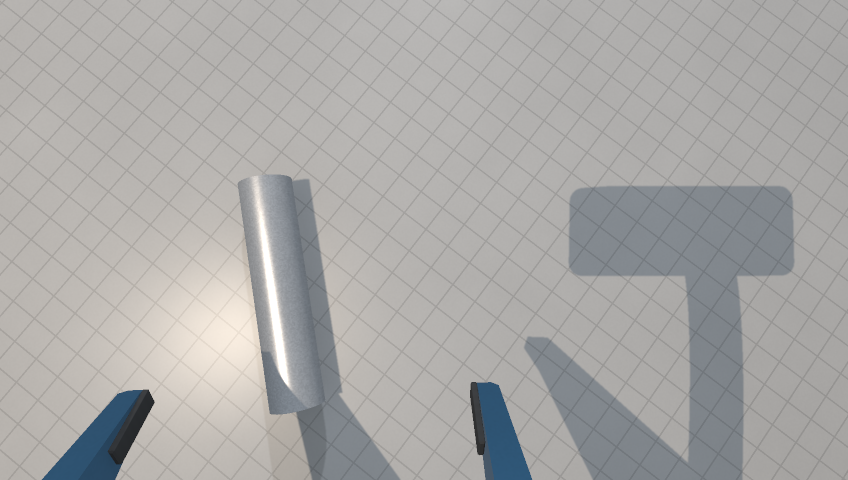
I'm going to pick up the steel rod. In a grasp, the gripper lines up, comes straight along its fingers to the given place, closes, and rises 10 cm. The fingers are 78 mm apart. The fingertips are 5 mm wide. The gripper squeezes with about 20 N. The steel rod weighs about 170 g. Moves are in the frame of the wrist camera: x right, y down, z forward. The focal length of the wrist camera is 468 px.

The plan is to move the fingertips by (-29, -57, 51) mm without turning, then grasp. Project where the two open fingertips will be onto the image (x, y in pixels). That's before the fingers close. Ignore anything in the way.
(153, 185) and (374, 182)

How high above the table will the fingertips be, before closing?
12 mm

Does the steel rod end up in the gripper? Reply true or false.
true

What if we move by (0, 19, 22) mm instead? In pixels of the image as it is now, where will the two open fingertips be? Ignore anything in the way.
(196, 434) and (462, 428)

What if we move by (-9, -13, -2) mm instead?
(109, 344) and (433, 337)

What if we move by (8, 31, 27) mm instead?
(231, 466) and (488, 459)

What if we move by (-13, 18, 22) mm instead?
(152, 430) and (419, 423)
